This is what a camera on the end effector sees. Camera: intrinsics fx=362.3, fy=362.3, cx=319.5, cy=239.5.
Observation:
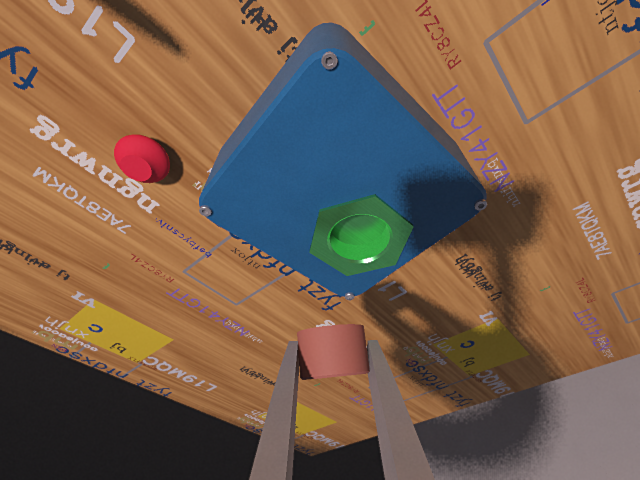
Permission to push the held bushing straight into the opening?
No. Swing the held bushing's tail end 3° left and 28° to the near side, pivoting on its leading end. Move the held bushing 15 mm right and 10 mm to the near side. Then slide it straight in.
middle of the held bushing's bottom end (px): (330,329)
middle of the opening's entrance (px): (359,240)
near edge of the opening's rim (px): (359,216)
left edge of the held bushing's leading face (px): (297,333)
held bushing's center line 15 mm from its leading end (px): (334,370)
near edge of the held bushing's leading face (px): (329,325)
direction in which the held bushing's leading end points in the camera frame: [-0.09, -0.93, 0.35]
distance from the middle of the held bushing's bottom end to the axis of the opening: 18 mm
